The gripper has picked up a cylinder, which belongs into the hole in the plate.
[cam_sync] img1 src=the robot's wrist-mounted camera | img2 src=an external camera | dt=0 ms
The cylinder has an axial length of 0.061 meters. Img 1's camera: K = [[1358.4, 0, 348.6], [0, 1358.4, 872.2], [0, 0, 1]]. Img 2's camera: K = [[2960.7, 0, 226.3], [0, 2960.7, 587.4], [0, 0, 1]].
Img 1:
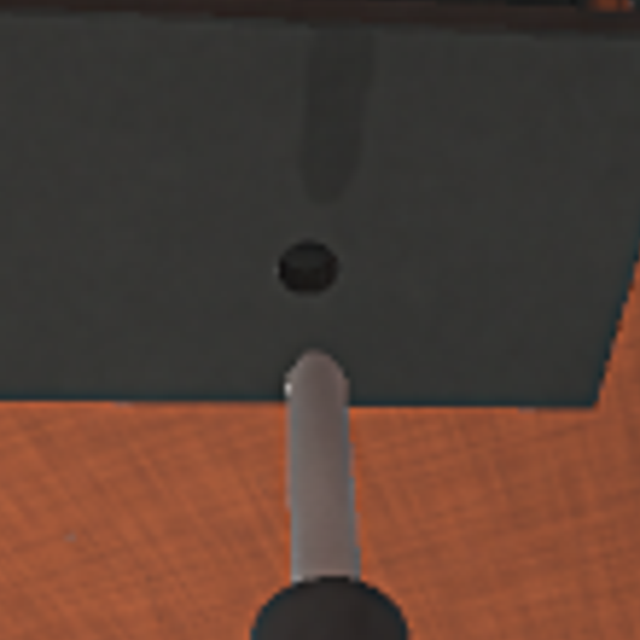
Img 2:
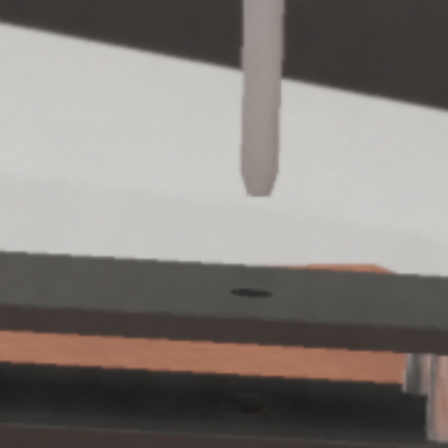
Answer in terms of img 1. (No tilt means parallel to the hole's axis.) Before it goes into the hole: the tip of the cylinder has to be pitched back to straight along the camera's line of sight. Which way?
Toward the lens
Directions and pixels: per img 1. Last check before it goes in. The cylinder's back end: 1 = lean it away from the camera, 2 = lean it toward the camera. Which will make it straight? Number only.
1
